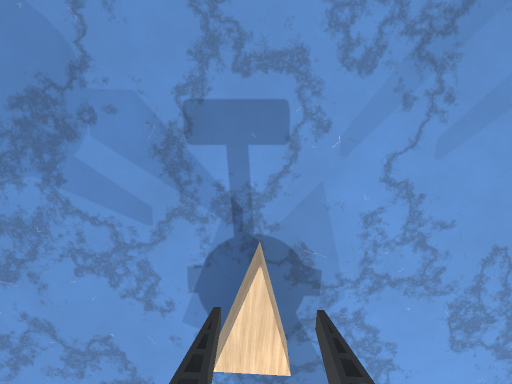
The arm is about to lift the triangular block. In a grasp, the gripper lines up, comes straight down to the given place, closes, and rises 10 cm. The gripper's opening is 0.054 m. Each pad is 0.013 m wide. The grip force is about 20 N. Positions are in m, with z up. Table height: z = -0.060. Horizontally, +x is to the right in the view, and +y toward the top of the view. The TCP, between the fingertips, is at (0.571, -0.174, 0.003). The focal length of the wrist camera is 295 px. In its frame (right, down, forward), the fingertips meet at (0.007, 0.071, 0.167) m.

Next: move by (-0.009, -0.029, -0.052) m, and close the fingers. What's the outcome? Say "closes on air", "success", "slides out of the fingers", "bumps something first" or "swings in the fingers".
success
